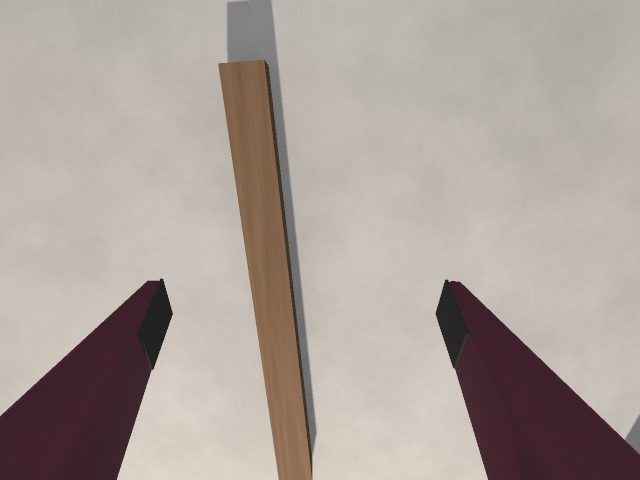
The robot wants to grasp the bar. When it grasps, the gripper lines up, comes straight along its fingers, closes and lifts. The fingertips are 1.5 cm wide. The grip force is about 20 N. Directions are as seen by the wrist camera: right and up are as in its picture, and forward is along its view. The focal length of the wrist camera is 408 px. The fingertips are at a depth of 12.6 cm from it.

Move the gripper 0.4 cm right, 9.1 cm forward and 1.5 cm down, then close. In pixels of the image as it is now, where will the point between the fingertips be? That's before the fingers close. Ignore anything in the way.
(318, 301)

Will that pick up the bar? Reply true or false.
true
